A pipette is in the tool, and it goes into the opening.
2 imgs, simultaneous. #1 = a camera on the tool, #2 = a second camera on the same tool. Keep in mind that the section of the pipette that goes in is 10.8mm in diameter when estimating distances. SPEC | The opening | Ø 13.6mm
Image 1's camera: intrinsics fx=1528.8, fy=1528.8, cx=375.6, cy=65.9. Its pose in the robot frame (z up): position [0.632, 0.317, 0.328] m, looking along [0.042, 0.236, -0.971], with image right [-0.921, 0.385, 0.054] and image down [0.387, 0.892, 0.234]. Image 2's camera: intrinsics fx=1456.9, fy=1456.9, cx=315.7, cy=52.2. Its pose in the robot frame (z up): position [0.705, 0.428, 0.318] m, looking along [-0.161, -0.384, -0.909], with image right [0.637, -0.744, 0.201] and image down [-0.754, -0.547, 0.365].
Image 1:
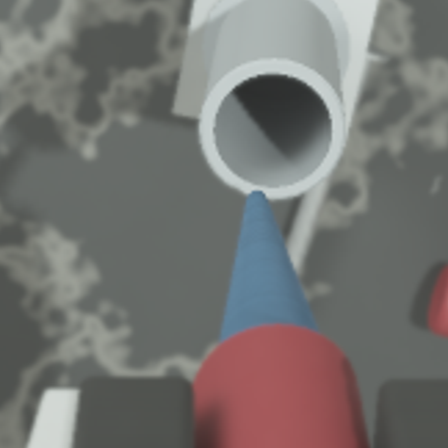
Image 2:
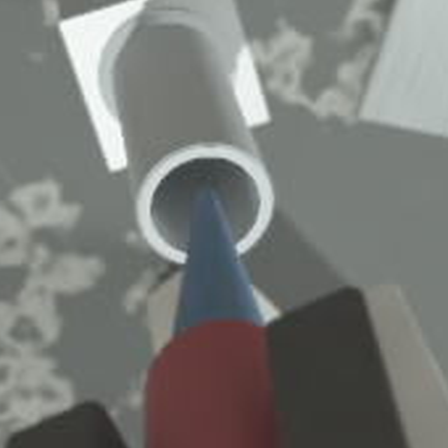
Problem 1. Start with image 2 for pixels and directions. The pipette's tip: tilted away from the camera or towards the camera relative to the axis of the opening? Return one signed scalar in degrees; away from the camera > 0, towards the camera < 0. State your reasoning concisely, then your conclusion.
Tip at (205, 195)
30 mm back along its center line: (218, 323)
If it were straight, that would be at (247, 335)
The difference has a component of 19.3 px towards the camera
At about 8.78 px/mm, that's 19.3 / 8.78 = 2.2 mm
Its tail end leans asin(2.2 / 30) = 4° that way, so its tip points away from the camera
=> 4

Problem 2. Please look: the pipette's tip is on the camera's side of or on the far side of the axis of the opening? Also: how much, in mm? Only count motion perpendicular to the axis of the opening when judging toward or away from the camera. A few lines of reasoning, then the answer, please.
Image 2: tip at (205, 195), opening at (205, 206)
Image 1: tip at (256, 199), opening at (273, 131)
Let g be the gap along the axis, d the offset away from image 2's camera, and s the offset to the right in image 2
s ≈ 0.4 mm
In image 2 it looks -1.3 mm out along the axis: 0.48 g + 0.88 d = -1.3
In image 1 it looks 7.5 mm out along the axis: 0.27 g - 0.94 d - 0.18 s = 7.5
Solving: g = 7.9 mm, d = -5.8 mm
=> camera's side, 5.8 mm

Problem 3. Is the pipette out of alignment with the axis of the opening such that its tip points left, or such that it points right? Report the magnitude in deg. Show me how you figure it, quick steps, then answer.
Tip at (205, 195)
30 mm back along its center line: (218, 323)
If it were straight, that would be at (247, 335)
The difference has a component of 24.2 px left
At about 10.43 px/mm, that's 24.2 / 10.43 = 2.3 mm
Its tail end leans asin(2.3 / 30) = 4° that way, so its tip points right
=> right, 4 degrees

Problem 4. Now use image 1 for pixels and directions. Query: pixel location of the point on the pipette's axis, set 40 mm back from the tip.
(274, 387)

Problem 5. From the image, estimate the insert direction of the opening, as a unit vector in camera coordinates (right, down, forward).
[-0.05, -0.23, 0.97]

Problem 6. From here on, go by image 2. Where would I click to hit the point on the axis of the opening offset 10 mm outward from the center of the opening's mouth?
(217, 246)

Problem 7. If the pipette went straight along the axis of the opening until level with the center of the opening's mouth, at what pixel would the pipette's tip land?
(197, 165)

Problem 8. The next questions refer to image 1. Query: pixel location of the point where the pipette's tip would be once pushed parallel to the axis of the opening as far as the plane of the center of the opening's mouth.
(258, 177)
